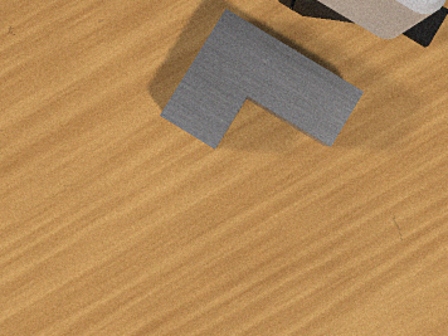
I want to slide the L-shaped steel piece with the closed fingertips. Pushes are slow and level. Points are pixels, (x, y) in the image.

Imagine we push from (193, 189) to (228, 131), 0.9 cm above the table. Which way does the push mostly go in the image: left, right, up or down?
up

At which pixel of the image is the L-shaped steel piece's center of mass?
(256, 87)

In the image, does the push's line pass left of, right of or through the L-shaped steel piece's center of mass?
Through it

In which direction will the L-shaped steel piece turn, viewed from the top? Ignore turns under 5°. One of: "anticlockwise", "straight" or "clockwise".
straight
